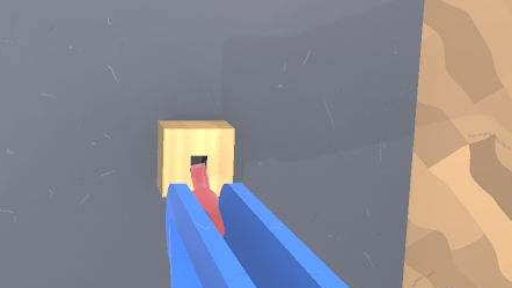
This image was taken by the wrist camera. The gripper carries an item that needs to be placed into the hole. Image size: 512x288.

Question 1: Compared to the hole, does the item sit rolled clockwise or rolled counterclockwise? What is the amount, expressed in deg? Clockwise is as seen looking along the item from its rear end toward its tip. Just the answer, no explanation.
counterclockwise, 15°

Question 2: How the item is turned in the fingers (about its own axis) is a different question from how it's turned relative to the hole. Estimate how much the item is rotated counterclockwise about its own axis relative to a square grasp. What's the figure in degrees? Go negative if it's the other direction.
+15

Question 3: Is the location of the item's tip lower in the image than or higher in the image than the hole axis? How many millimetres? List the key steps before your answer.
Tip at [199, 170], hole at [198, 163]
Gap along the axis ≈ 0.5 mm
Pushed straight in, it lands at [198, 169]
Its miss has a component of 6.3 px toward the bottom of the picture
Scale that way ≈ 3.89 px/mm
Offset = 6.3 / 3.89 = 1.6 mm
Final answer: lower, 1.6 mm

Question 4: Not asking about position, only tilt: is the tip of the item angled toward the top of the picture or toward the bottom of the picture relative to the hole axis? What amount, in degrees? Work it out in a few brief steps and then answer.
Tip at [199, 170]
20 mm back along its center line: [202, 200]
If it were straight, that would be at [217, 194]
The difference has a component of 6.3 px toward the bottom of the picture
At about 4.39 px/mm, that's 6.3 / 4.39 = 1.4 mm
Its rear end leans asin(1.4 / 20) = 4° that way, so its tip points toward the top of the picture
Final answer: up, 4°

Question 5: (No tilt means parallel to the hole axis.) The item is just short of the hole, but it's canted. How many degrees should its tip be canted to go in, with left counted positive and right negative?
+9°

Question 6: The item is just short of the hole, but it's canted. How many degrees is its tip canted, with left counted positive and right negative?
-9°
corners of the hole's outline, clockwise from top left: [190, 155], [207, 155], [206, 171], [190, 171]
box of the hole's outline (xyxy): [190, 155, 207, 171]
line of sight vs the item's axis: 19°
